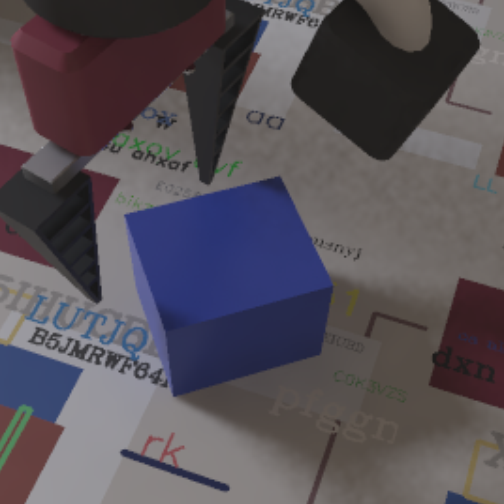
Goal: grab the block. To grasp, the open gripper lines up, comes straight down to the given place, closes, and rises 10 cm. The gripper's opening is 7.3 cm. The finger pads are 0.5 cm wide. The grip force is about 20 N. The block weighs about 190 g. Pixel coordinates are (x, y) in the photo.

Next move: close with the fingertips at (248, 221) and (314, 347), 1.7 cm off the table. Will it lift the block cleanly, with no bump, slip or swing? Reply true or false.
true
